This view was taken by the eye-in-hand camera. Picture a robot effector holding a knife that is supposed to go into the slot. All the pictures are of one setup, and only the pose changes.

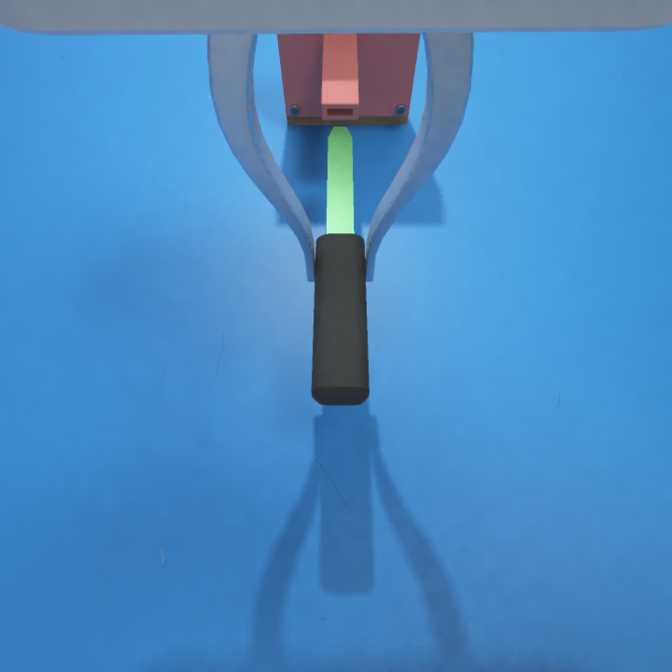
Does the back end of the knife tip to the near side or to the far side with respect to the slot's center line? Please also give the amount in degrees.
0°
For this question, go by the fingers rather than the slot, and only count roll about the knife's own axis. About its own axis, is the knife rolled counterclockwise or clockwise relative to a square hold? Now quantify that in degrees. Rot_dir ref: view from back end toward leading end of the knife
0°
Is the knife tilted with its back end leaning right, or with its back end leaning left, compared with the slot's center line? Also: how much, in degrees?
0°

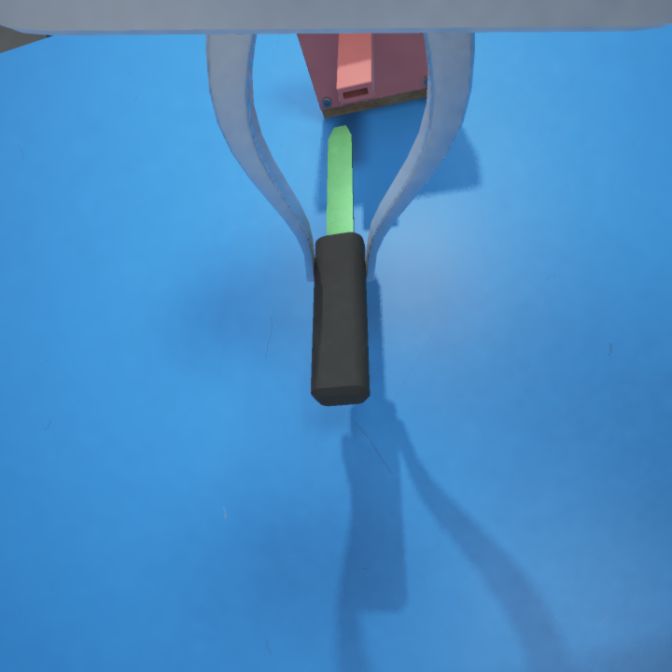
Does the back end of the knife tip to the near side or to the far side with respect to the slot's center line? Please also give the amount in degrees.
0°
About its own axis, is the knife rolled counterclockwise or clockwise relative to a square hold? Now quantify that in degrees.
Counterclockwise, 13°
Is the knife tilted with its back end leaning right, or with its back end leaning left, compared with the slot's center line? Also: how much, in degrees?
Right, 1°
